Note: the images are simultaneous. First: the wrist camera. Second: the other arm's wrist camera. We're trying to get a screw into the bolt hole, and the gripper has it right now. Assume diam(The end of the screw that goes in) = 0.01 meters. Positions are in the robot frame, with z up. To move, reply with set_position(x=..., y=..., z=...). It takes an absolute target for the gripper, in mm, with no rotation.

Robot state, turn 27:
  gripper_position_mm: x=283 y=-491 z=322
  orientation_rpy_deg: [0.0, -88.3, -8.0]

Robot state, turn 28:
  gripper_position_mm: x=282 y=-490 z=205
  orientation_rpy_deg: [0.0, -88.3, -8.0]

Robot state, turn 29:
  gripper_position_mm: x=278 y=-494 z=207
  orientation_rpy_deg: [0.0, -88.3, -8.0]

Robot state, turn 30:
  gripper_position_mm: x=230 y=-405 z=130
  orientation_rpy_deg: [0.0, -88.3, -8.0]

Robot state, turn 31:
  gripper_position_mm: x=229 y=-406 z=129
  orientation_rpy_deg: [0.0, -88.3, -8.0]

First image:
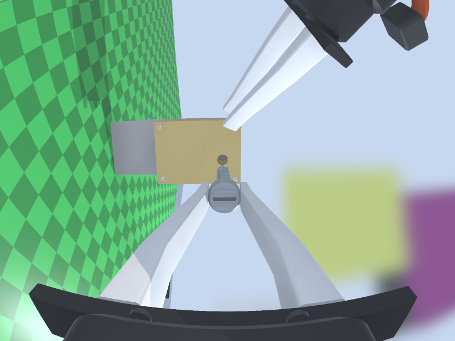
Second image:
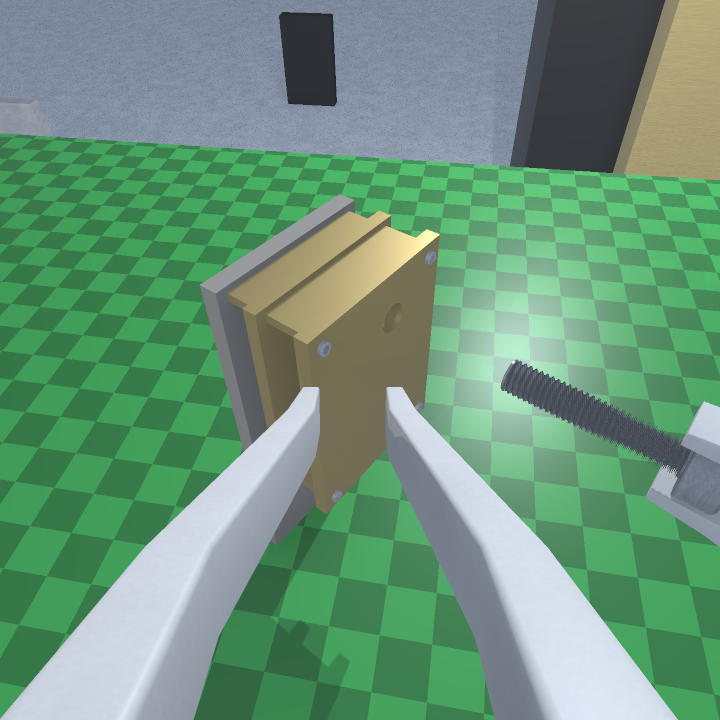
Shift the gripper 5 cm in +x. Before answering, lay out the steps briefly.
Now at x=229 y=-406 z=129
Move by x=50 y=0 z=0
x: 229 + 50 = 279
y: -406 + 0 = -406
z: 129 + 0 = 129
=> set_position(x=279, y=-406, z=129)
